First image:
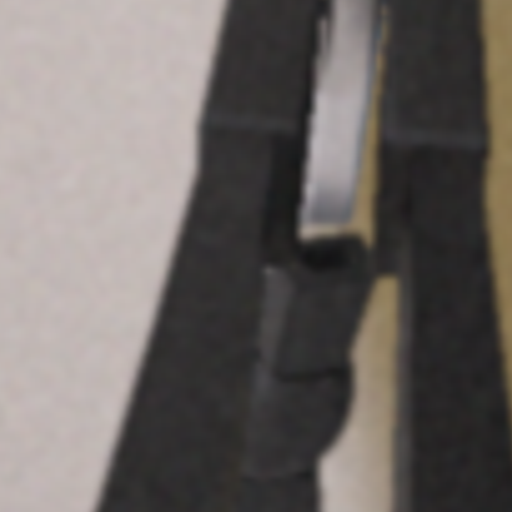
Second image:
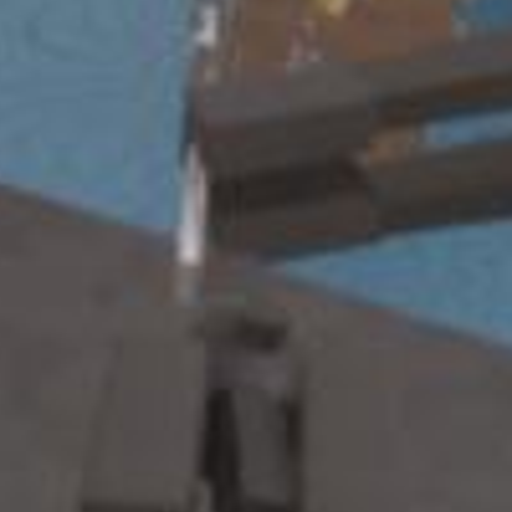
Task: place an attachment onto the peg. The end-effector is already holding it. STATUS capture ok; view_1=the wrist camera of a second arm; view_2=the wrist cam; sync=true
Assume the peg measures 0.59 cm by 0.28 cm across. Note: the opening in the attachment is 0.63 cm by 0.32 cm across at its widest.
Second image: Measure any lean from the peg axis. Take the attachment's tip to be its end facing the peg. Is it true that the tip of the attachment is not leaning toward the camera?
Yes
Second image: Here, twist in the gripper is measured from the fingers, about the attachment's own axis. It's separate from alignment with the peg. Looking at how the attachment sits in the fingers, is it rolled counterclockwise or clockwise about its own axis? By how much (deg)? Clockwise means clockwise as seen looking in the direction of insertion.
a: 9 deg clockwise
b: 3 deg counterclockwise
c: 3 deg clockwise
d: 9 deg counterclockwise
a
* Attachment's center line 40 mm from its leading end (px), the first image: (272, 441)
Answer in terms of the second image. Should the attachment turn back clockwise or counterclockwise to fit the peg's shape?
counterclockwise
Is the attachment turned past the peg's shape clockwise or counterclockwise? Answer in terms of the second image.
clockwise
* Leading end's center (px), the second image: (223, 291)
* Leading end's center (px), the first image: (328, 258)
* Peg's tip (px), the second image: (188, 282)
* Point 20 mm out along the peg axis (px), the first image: (314, 307)
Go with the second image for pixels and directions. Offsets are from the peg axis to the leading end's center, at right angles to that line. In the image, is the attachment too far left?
No
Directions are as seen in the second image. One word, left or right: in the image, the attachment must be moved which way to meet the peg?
left
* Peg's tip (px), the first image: (326, 216)
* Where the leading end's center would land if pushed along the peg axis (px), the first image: (329, 249)
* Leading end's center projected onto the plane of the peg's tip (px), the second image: (223, 284)
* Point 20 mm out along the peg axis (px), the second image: (181, 364)
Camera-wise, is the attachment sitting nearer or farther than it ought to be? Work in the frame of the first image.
nearer
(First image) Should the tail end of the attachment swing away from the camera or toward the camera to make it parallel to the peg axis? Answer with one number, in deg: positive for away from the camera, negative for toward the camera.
5
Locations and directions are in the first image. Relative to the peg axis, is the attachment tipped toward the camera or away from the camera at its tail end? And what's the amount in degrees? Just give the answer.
Toward, 5 deg
